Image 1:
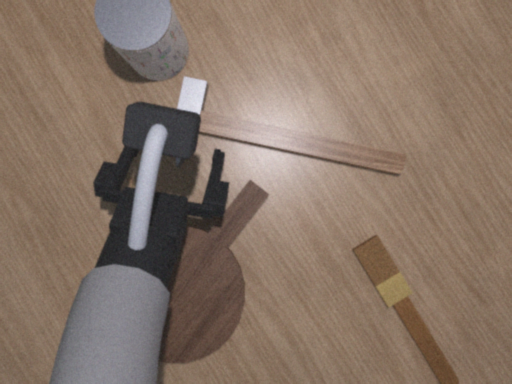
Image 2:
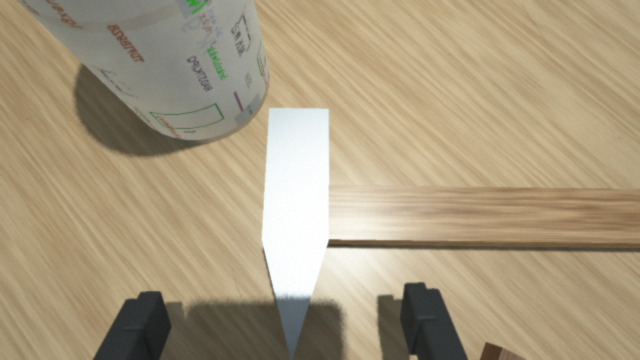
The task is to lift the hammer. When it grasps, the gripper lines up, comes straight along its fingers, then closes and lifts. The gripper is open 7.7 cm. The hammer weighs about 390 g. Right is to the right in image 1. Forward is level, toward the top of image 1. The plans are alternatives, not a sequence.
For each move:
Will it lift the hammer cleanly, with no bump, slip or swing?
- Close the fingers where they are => No.
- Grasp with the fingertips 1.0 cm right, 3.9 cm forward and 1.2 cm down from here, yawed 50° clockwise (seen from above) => No.
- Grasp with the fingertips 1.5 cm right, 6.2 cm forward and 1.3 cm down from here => Yes.
